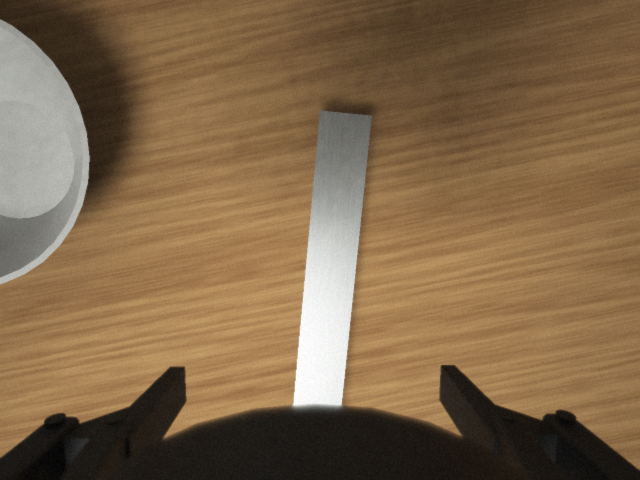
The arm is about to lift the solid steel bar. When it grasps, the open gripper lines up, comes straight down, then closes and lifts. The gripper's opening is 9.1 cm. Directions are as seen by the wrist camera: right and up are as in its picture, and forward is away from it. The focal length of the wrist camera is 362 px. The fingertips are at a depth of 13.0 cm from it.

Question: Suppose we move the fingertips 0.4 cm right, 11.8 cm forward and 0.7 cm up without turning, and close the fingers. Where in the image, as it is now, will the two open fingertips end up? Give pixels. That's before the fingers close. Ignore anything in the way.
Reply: (255, 305) and (388, 305)

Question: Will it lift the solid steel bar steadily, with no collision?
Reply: Yes
